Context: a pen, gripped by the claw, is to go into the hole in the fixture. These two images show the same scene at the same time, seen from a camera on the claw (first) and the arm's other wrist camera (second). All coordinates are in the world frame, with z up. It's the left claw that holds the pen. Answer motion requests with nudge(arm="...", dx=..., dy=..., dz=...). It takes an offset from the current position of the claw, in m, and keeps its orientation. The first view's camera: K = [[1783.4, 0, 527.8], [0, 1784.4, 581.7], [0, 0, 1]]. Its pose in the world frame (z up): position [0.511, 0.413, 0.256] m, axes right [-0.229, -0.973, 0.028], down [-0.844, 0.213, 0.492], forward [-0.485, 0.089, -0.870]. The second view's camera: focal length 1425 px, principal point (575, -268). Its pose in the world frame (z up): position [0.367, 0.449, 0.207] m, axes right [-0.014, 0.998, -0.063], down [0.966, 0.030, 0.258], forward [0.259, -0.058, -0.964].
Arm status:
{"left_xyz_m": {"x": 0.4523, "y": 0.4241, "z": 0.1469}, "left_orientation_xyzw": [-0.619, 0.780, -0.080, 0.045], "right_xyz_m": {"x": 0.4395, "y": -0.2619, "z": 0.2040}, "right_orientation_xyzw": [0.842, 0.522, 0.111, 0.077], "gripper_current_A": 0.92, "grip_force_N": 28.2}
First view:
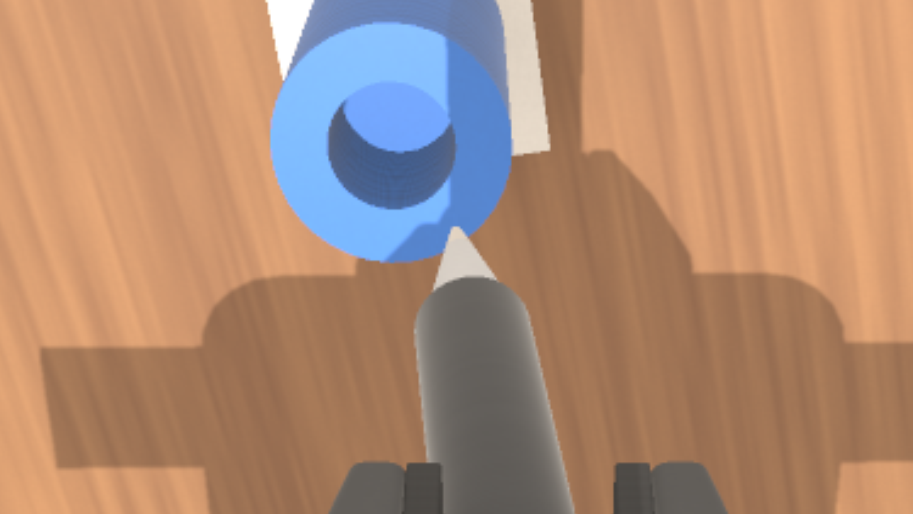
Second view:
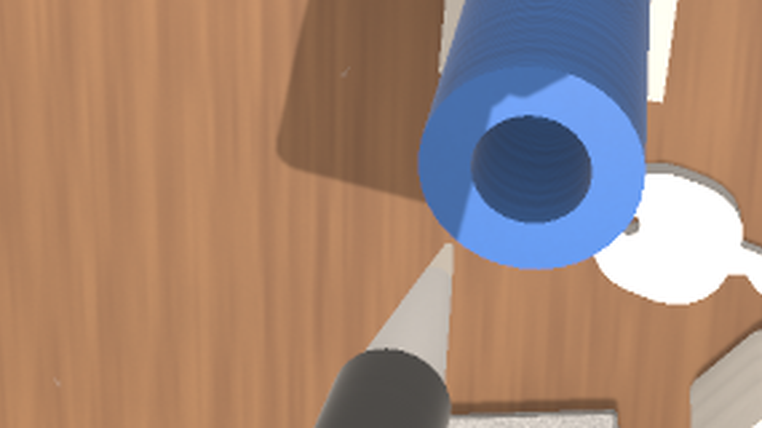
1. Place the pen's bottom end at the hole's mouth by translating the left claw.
nudge(arm="left", dx=0.0042, dy=0.0064, dz=-0.0215)

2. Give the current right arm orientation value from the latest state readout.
[0.842, 0.522, 0.111, 0.077]

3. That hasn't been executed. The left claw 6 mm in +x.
nudge(arm="left", dx=0.0060, dy=0.0000, dz=0.0000)
